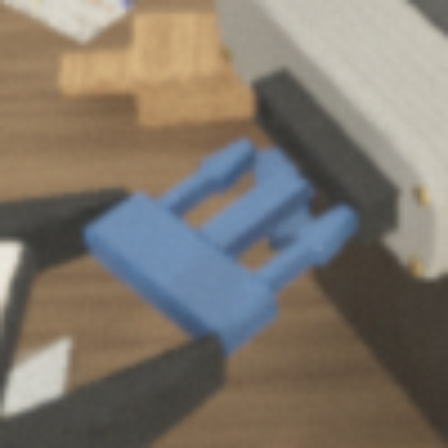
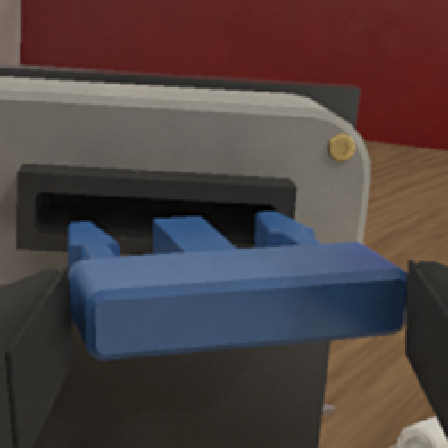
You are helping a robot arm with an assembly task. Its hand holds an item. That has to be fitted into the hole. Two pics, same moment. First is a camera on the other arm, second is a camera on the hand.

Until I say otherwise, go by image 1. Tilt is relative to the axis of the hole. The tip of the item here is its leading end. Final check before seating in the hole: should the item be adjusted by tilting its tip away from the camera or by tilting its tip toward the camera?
It should be adjusted by tilting its tip 6.6° toward the camera.

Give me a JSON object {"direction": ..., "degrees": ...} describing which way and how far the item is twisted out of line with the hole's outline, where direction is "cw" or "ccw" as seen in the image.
{"direction": "ccw", "degrees": 3.8}

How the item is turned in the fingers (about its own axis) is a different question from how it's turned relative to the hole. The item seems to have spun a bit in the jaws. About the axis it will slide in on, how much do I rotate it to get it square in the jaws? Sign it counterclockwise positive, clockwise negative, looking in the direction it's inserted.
2.4°

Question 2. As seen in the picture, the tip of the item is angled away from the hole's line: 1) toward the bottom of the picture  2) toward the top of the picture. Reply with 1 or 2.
2

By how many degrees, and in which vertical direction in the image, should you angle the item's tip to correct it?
10.6° down

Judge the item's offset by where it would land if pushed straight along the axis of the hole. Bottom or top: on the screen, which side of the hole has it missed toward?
bottom

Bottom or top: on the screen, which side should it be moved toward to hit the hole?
top

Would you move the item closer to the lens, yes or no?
No

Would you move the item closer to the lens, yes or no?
No
